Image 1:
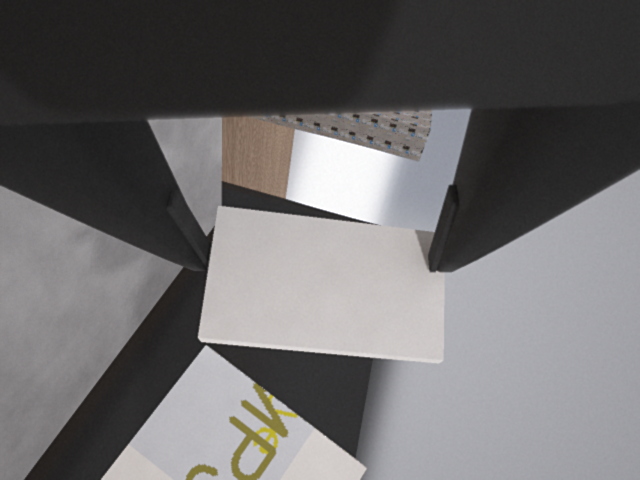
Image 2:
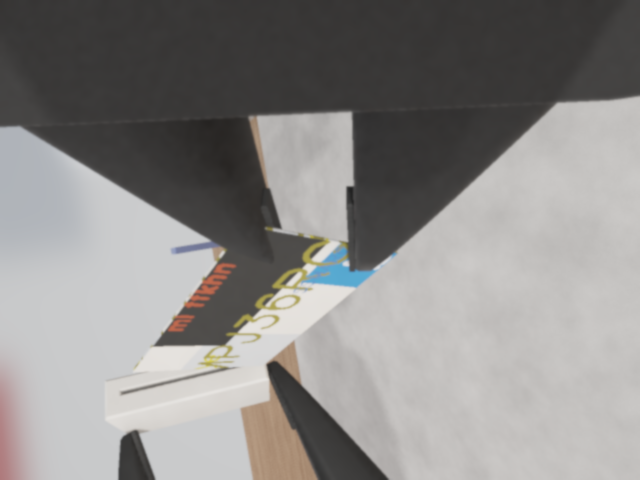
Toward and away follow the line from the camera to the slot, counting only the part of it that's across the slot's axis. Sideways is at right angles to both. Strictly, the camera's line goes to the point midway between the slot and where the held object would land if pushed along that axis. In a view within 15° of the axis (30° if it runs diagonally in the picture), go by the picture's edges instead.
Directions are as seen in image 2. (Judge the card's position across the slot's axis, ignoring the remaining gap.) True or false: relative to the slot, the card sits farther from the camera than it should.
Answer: False
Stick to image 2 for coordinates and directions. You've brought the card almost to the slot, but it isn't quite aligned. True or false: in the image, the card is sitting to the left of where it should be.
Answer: False
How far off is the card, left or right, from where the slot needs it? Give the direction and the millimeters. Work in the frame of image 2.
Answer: 6.5 mm right
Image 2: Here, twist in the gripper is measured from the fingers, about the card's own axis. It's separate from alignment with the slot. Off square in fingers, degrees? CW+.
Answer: -24°
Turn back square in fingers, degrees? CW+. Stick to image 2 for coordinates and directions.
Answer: +24°
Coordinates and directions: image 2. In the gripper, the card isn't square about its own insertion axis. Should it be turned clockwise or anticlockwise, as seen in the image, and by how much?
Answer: clockwise, 24°
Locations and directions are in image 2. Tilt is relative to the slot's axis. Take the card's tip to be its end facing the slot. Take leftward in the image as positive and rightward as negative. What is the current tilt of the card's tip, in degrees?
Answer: 30°
